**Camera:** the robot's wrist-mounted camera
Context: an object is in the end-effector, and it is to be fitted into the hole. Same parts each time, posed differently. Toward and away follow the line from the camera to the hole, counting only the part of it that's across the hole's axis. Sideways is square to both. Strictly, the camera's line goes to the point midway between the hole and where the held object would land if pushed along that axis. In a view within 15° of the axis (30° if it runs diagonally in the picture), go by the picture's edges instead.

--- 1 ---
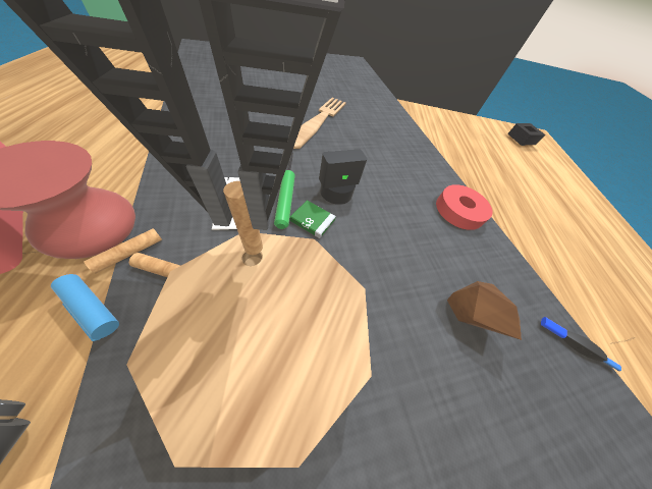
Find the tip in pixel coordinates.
(253, 247)

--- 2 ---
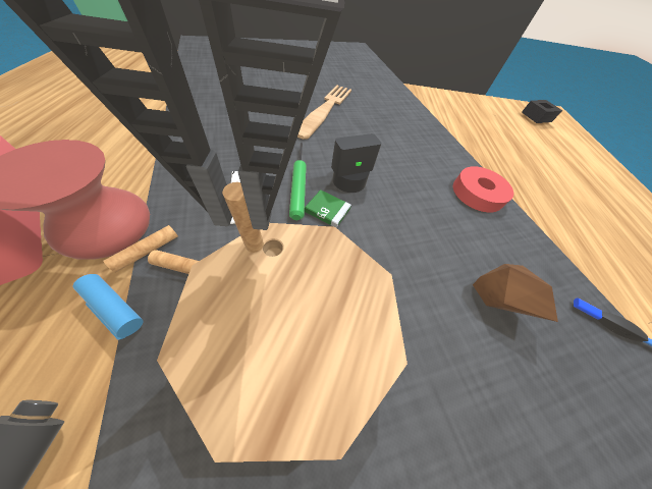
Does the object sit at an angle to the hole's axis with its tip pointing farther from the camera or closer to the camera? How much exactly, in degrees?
3° farther
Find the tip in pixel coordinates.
(254, 244)

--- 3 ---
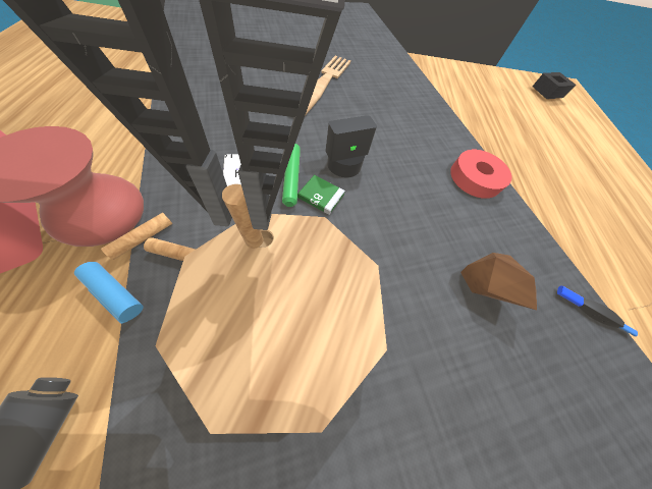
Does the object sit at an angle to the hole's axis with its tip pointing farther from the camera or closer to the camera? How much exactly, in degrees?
3° farther
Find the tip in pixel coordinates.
(254, 240)

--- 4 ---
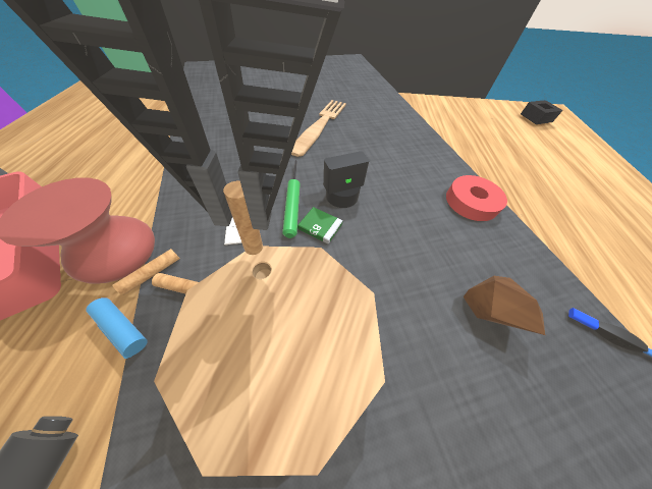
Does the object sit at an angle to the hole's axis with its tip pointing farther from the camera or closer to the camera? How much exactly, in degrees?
2° farther
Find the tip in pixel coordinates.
(253, 247)
